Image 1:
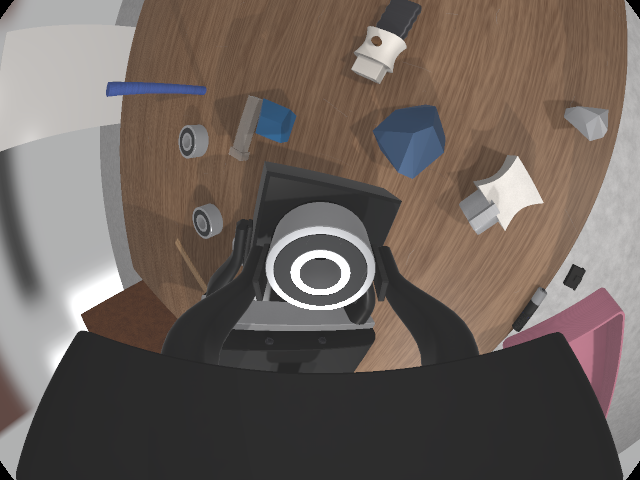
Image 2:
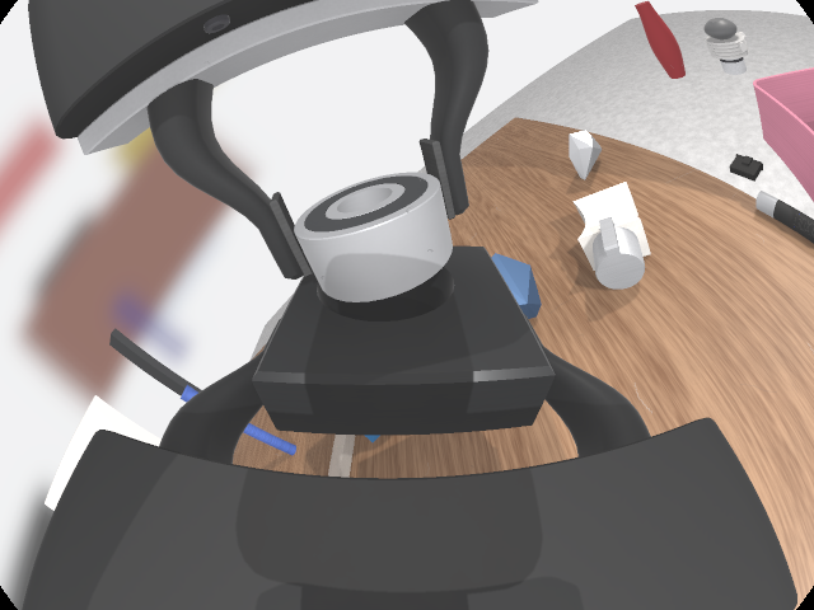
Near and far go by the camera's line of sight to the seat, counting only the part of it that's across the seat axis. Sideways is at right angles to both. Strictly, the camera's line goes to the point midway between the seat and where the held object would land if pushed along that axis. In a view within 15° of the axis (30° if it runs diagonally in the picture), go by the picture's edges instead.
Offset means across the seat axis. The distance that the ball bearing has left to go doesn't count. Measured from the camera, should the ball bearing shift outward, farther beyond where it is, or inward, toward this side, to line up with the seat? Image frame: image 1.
Outward
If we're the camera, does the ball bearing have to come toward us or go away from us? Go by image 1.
away from us
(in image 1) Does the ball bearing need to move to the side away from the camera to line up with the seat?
Yes
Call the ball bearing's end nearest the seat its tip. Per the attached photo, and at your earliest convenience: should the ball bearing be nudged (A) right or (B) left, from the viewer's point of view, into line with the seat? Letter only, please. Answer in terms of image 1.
B
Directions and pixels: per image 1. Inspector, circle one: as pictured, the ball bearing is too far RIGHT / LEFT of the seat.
Right
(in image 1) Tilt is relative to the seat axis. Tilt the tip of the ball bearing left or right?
Left
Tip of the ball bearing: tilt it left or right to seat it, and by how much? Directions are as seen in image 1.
Left by 15°
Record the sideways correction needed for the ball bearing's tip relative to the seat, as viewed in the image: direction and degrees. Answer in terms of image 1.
Left, 15°
